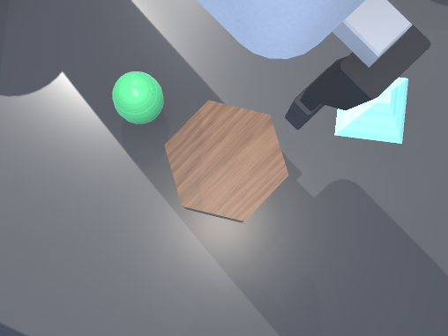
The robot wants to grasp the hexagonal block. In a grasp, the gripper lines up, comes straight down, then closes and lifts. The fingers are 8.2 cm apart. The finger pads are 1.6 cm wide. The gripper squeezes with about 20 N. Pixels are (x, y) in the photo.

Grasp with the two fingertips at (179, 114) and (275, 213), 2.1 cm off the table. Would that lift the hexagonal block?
Yes
